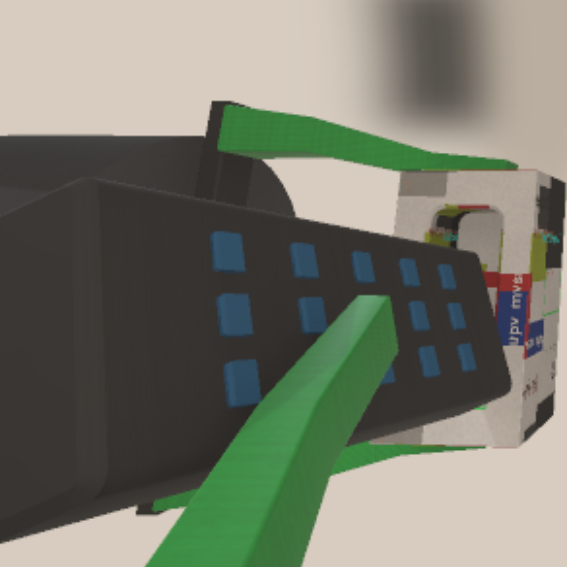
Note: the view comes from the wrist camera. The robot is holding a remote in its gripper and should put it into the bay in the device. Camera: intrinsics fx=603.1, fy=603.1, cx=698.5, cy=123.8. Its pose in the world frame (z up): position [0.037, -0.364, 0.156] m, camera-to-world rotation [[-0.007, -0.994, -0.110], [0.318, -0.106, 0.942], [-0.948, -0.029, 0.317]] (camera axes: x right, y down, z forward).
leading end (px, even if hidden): (467, 330)
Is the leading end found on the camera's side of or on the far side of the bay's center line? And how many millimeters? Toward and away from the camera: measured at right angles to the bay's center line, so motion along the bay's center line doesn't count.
3 mm to the camera's side
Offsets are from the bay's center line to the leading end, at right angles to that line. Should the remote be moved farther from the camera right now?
Yes
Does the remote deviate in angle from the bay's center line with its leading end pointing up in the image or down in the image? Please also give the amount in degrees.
7 degrees down
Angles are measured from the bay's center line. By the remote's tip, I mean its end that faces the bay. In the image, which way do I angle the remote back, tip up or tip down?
Tip up
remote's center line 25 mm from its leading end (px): (394, 333)
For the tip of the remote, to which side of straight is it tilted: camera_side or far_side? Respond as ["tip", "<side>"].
["tip", "camera_side"]
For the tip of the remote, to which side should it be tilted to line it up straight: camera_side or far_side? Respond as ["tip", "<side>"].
["tip", "far_side"]
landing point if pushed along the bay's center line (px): (476, 327)
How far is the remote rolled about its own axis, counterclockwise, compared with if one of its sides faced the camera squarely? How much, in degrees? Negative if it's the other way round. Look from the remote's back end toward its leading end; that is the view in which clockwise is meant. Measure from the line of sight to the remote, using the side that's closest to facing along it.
+20
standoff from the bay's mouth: 5 mm
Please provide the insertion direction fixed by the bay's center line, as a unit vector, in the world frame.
[-0.32, 0.91, 0.26]
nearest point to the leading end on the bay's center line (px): (449, 283)
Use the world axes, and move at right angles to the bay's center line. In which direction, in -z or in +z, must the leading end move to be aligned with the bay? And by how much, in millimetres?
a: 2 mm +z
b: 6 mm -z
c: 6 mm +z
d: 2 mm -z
c
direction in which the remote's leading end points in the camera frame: [0.17, 0.30, 0.94]
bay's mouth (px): (459, 282)
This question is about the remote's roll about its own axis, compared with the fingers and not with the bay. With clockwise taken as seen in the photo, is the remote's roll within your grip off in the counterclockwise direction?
Yes
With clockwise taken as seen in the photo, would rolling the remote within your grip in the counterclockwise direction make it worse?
Yes
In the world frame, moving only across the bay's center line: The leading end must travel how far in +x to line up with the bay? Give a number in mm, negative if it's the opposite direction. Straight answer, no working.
+9
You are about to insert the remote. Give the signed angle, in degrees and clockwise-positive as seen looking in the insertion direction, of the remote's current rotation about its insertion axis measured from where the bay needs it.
-23°
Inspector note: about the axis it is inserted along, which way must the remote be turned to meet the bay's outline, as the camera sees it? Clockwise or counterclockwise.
clockwise
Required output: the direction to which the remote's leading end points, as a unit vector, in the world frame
[-0.40, 0.91, 0.13]
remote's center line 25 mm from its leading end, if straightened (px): (409, 347)
